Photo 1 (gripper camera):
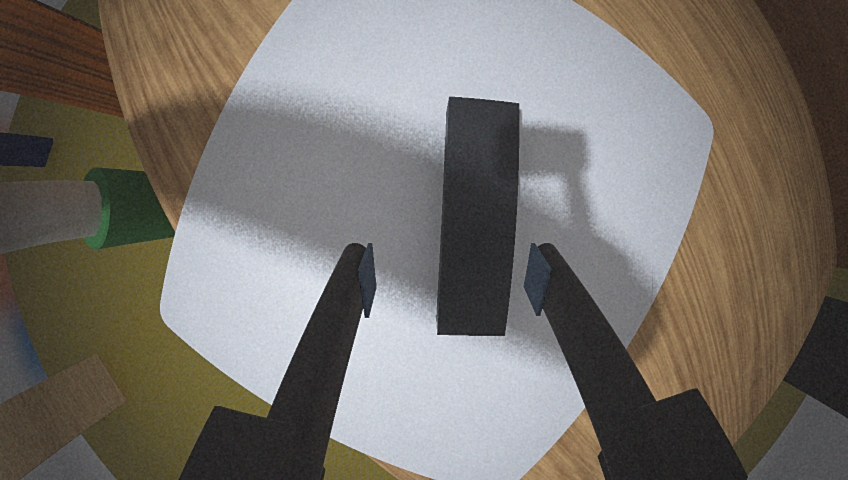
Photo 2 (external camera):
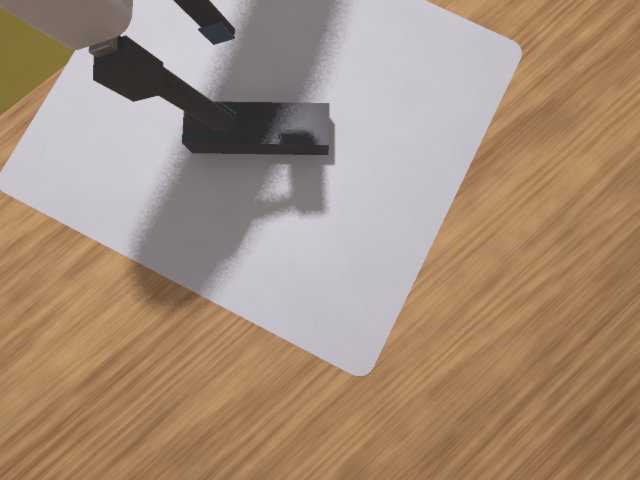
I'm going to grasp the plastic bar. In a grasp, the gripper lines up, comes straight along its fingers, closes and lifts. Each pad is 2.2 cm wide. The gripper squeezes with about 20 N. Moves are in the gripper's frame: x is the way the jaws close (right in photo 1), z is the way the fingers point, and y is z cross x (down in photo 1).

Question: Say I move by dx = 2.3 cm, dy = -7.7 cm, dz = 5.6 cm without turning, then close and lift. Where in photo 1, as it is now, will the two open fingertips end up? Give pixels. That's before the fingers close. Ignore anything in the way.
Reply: (427, 81) and (547, 88)

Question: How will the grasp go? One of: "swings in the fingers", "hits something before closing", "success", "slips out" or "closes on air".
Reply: closes on air

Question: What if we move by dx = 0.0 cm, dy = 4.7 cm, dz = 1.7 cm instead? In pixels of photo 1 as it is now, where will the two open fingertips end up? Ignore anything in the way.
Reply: (387, 322) and (504, 321)

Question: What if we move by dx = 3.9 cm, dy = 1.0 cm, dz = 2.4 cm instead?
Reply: (459, 258) and (577, 257)
